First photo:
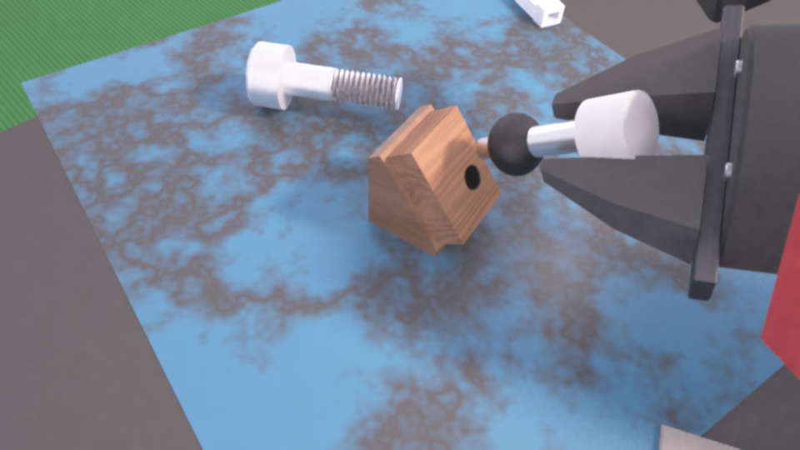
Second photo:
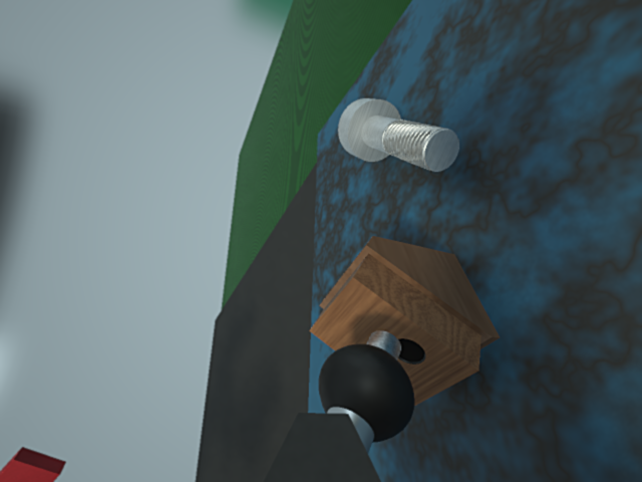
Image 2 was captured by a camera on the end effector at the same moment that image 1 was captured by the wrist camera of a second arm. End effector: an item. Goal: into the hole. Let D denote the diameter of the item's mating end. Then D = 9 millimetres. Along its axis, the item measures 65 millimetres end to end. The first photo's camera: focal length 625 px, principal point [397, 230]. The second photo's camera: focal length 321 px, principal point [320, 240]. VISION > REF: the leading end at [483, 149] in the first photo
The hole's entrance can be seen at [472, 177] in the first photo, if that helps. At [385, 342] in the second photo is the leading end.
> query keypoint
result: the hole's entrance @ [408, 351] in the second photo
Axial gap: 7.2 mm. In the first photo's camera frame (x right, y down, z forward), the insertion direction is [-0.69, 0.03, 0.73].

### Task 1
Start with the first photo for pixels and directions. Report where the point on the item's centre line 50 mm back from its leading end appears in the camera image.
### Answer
[599, 132]
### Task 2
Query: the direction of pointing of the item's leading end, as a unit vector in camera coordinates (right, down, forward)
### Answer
[-0.66, 0.01, 0.75]
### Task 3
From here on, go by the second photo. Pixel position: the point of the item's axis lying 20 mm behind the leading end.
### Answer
[358, 404]
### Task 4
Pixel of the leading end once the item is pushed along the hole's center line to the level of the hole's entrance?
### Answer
[392, 325]
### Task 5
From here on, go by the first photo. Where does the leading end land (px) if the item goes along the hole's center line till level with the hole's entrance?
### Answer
[468, 151]
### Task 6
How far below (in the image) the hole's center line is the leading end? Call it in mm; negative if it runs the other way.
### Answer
-10.5
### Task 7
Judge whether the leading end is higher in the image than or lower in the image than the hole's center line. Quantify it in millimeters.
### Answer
higher, 10.5 mm
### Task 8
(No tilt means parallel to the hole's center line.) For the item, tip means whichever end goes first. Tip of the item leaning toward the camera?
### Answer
No
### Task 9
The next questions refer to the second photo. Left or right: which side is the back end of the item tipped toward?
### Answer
Left
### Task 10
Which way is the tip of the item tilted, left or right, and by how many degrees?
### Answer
Right, 2 degrees
